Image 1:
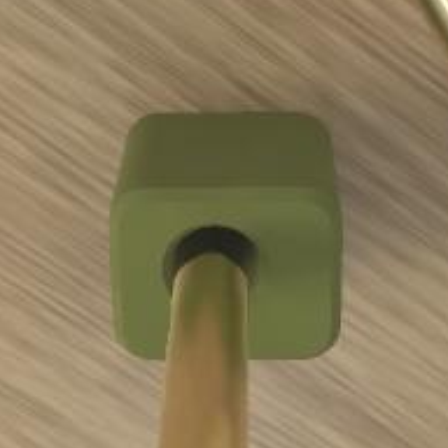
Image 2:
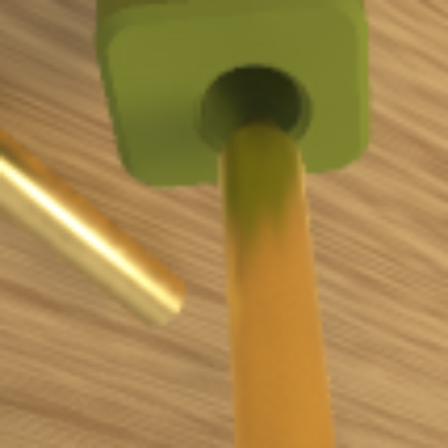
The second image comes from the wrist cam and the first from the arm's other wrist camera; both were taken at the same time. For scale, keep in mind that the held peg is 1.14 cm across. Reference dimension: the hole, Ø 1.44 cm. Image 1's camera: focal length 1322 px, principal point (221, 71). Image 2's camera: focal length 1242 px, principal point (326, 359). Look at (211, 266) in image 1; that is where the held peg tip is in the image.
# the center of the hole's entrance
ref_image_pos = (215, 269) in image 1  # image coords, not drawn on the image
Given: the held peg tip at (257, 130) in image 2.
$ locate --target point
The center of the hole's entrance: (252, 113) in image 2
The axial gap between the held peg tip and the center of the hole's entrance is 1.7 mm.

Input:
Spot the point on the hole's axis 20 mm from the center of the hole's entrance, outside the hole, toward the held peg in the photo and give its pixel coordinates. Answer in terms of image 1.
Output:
(212, 339)
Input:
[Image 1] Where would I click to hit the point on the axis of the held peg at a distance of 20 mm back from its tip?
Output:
(208, 336)
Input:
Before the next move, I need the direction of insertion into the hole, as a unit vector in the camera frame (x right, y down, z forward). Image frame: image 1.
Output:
[0.02, -0.36, 0.93]
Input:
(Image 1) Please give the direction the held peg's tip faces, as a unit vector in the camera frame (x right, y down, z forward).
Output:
[0.02, -0.36, 0.93]
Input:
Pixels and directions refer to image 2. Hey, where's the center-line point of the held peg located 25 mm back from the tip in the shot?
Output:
(269, 257)
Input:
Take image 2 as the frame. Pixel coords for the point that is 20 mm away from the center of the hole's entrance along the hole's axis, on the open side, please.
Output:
(261, 212)
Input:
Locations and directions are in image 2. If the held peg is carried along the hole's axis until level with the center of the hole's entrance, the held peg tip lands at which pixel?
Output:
(257, 122)
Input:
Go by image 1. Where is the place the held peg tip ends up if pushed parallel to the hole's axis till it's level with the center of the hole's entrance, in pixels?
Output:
(212, 260)
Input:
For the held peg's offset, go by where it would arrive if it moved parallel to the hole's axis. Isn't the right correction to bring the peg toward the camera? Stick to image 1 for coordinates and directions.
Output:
No
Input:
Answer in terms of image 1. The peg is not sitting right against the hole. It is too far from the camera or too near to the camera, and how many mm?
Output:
Too near to the camera, by 1.5 mm.
